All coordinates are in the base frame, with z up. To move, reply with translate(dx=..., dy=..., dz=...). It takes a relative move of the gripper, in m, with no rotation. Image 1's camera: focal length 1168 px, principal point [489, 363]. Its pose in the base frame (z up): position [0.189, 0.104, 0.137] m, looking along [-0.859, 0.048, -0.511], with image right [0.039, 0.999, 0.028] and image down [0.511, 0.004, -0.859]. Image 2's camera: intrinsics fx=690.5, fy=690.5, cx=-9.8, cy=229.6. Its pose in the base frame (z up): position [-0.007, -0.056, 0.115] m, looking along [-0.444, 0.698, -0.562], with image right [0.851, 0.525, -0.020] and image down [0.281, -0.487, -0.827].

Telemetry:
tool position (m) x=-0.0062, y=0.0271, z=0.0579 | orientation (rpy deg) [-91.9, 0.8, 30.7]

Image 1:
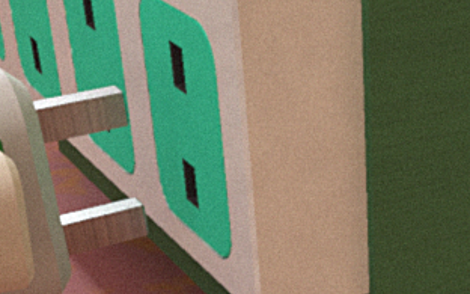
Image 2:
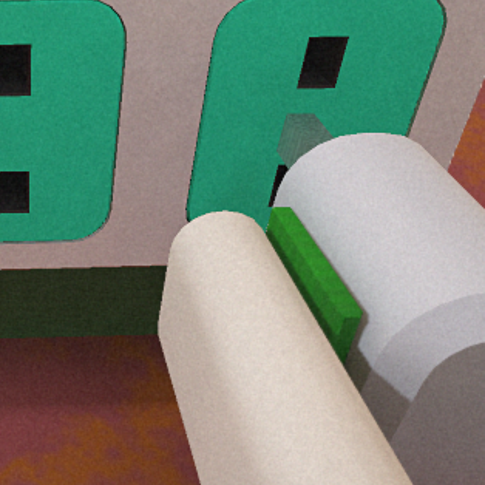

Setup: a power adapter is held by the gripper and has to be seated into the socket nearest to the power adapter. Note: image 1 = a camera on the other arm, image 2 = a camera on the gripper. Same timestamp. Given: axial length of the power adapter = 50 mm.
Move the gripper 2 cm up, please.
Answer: translate(dx=0.0000, dy=0.0000, dz=0.0200)
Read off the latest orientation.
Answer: [-91.9, 0.8, 30.7]
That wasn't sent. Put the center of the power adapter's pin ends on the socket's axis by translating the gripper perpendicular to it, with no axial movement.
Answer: translate(dx=0.0052, dy=0.0034, dz=0.0072)
